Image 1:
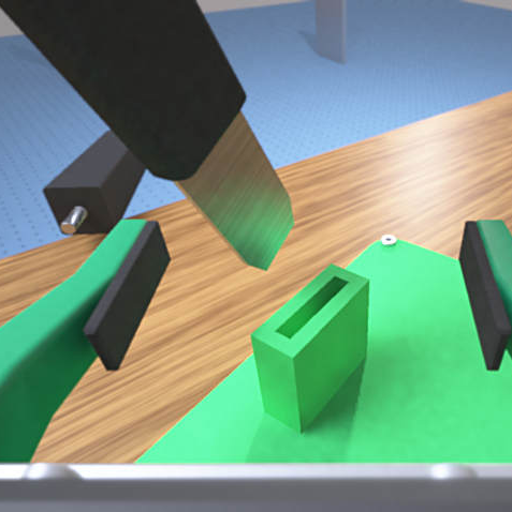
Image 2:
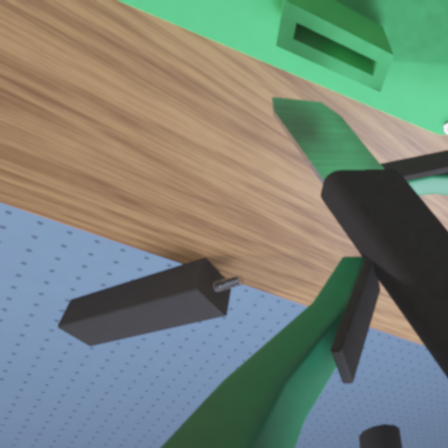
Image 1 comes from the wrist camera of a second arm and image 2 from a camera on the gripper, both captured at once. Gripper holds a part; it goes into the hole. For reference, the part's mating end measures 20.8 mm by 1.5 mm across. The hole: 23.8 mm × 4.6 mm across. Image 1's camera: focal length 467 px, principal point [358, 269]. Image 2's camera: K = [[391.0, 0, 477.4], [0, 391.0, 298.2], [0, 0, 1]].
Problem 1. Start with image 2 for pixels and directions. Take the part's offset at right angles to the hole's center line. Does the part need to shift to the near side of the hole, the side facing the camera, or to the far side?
near
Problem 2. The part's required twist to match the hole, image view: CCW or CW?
CW
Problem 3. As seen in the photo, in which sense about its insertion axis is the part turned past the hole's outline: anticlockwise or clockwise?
anticlockwise
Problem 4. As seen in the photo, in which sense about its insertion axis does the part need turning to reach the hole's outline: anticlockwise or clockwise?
clockwise
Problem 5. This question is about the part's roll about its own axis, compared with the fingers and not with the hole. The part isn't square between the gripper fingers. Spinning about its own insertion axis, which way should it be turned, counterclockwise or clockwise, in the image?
counterclockwise
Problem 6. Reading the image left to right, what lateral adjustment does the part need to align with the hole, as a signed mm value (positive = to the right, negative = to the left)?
+11.8 mm
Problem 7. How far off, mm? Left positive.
11.8 mm
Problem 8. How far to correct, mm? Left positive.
-11.8 mm
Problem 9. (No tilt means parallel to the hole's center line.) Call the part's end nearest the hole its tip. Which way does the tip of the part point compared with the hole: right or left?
Left
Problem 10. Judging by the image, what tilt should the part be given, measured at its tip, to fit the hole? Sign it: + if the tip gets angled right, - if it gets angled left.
24°
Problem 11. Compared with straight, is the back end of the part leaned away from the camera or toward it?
Away from the camera
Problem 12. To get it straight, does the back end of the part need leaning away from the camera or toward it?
Toward the camera
